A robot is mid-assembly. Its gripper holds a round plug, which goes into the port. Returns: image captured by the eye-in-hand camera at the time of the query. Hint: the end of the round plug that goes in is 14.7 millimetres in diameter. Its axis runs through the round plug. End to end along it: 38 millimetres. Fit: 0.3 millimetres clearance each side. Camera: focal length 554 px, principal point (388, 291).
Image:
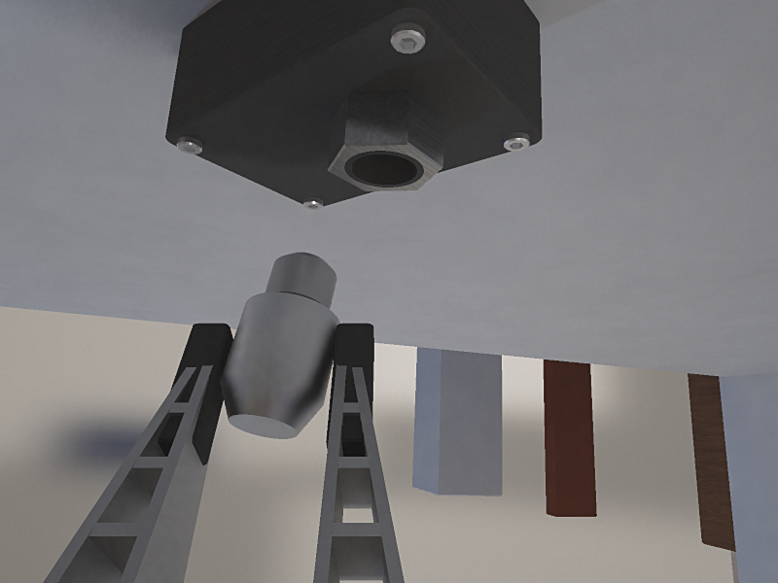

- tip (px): (307, 265)
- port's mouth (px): (384, 170)
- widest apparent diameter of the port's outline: 66 px
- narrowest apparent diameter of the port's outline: 30 px
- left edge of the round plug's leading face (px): (285, 261)
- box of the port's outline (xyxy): [351, 154, 417, 184]
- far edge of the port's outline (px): (381, 184)
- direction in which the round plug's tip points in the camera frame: [0.15, -0.84, 0.52]
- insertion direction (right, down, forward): [0.05, -0.97, 0.24]
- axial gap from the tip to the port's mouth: 2.21 cm
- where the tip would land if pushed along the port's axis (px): (315, 176)
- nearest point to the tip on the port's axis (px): (379, 262)

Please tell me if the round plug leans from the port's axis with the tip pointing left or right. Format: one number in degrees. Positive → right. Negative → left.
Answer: 8

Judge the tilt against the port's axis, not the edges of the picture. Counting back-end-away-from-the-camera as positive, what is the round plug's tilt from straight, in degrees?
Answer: -17 degrees

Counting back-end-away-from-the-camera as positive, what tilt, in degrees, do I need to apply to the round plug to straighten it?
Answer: 17 degrees

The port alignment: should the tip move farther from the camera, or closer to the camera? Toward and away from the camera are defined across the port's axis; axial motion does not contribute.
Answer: closer
